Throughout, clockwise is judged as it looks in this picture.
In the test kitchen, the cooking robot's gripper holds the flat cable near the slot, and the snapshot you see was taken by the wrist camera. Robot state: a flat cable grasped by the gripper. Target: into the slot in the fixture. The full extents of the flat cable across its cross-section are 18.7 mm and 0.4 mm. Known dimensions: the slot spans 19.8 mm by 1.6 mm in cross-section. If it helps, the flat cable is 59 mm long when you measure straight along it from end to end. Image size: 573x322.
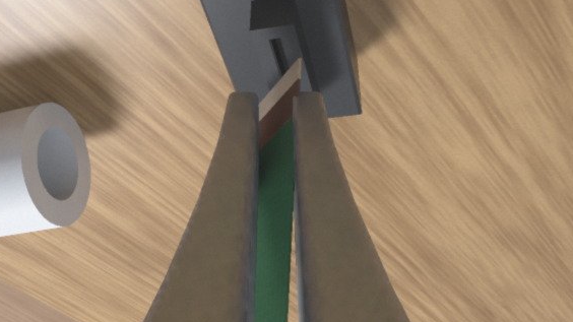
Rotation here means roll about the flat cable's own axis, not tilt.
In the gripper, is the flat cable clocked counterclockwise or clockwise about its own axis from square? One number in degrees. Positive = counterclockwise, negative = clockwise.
-25
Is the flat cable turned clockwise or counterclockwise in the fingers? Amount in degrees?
Clockwise, 25 deg
